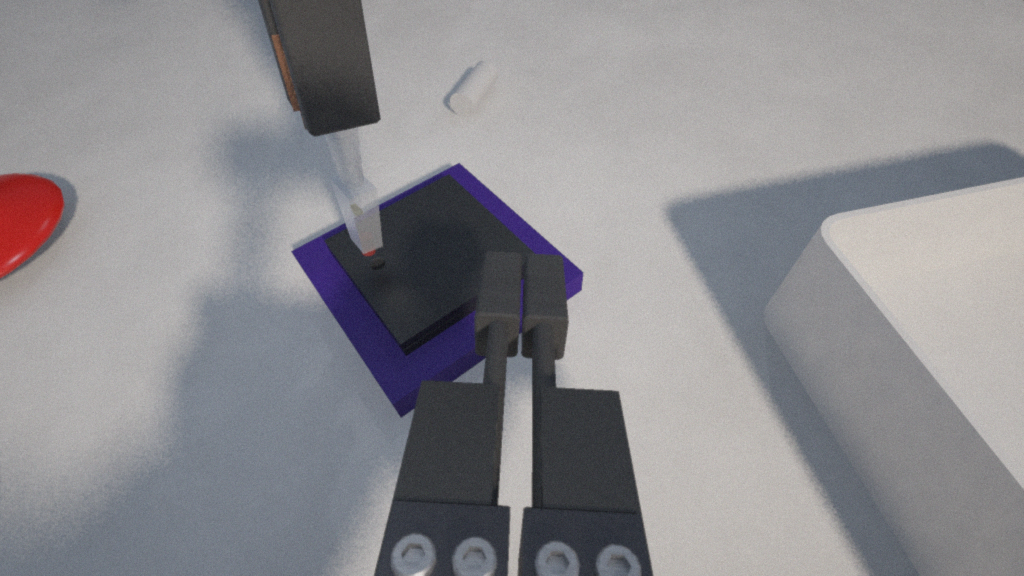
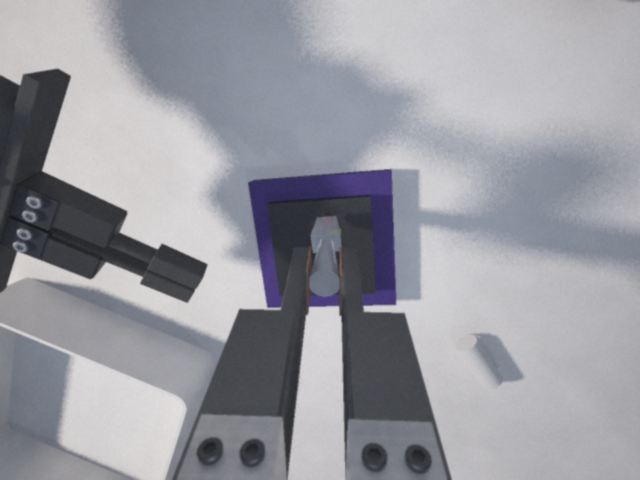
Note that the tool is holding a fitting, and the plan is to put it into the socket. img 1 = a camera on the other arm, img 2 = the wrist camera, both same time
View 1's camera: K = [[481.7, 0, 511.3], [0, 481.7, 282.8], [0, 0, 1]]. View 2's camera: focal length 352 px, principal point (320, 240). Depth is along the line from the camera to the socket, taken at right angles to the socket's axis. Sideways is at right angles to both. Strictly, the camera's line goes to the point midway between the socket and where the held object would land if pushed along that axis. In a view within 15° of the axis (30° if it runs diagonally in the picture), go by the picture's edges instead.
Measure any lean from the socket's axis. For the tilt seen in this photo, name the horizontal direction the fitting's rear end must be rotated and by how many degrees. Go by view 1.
Left, 8.5°

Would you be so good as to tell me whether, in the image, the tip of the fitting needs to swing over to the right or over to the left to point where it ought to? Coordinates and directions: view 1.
It needs to swing 8.5° over to the right.

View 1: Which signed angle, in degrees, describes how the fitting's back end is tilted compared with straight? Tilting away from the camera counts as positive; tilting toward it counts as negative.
+6.3°

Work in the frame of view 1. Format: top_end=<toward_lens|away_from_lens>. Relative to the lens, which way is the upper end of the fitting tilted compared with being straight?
top_end=away_from_lens

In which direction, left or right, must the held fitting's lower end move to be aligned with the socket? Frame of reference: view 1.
Right

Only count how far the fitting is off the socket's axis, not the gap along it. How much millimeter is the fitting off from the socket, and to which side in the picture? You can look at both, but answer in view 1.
1 mm to the left
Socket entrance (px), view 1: (377, 263)
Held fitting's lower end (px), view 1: (368, 251)
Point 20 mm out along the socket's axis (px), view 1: (362, 230)
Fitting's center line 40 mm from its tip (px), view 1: (347, 160)
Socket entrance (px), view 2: (329, 218)
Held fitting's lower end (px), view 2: (327, 219)
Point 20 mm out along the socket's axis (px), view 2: (325, 226)
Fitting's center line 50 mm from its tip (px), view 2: (325, 261)
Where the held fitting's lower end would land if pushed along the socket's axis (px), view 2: (329, 216)
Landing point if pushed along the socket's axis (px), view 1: (374, 265)

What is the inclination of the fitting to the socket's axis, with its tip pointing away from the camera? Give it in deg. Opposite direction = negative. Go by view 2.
-6.1
